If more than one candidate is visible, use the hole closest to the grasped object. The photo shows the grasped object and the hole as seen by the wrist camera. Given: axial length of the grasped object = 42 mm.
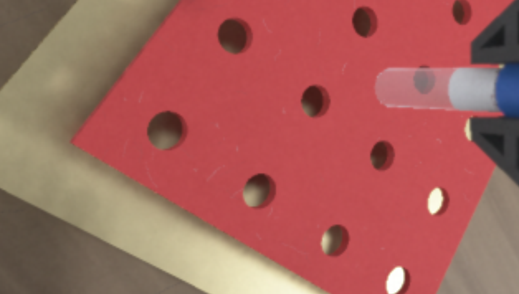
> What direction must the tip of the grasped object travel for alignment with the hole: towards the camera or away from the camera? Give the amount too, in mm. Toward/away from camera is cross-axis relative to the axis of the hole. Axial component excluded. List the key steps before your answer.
Leading end at (386, 87), hole at (315, 101)
Gap along the axis ≈ 31.4 mm
Pushed straight in, it lands at (315, 87)
Its miss has a component of 0.5 px towards the camera
Scale that way ≈ 3.23 px/mm
Offset = 0.5 / 3.23 = 0.2 mm
Answer: 0.2 mm away
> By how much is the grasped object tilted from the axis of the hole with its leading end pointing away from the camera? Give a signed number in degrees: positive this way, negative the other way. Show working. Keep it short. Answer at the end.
If it were straight, the grasped object would be seen about 37° from end-on
It's seen about 47° from end-on
Its rear end leans 47 - 37 = 10° away from the camera, so its leading end points towards the camera
Answer: -10
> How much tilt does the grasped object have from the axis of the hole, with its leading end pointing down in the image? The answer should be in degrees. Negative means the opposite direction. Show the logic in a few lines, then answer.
Leading end at (386, 87)
30 mm back along its center line: (501, 90)
If it were straight, that would be at (485, 87)
The difference has a component of 2.4 px down in the image
At about 5.32 px/mm, that's 2.4 / 5.32 = 0.5 mm
Its rear end leans asin(0.5 / 30) = 1° that way, so its leading end points up in the image
Answer: -1
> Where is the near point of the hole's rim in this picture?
(301, 101)
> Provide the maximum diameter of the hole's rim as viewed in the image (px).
33
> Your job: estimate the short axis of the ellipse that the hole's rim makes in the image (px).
29
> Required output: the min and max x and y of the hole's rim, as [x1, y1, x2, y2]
[301, 84, 330, 117]
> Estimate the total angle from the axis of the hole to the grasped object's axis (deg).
10
